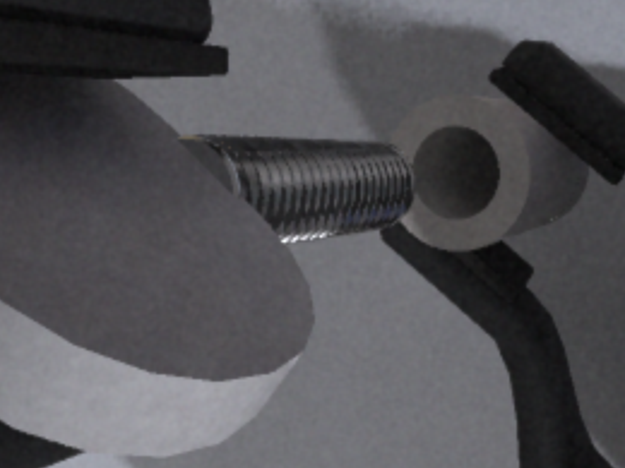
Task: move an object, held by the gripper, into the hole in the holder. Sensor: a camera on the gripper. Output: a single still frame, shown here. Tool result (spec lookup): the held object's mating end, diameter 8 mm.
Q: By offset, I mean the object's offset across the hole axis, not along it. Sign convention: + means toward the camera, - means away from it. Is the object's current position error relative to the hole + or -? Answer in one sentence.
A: The error is -.
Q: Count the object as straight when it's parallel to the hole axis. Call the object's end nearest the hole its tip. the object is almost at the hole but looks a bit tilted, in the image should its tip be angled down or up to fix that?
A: its tip should be angled up.
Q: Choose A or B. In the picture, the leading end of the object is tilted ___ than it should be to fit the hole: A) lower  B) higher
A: A
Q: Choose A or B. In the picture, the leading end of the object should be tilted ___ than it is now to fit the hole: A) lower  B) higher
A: B
